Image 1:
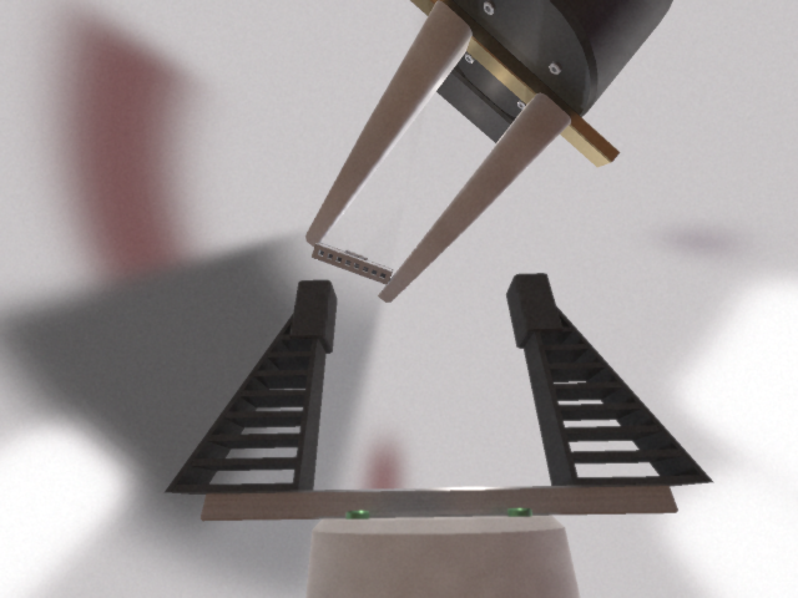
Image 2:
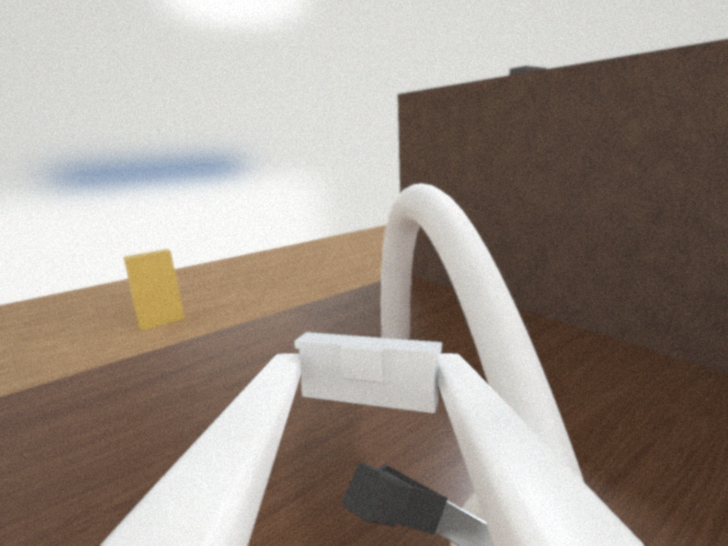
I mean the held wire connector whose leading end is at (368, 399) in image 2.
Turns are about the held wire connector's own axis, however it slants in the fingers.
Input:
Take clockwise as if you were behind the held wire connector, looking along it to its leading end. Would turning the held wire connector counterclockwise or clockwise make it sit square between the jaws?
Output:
Counterclockwise
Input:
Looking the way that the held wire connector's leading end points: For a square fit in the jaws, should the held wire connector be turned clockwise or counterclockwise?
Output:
Counterclockwise
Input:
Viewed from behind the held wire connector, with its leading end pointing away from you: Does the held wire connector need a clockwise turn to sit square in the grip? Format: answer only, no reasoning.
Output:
No
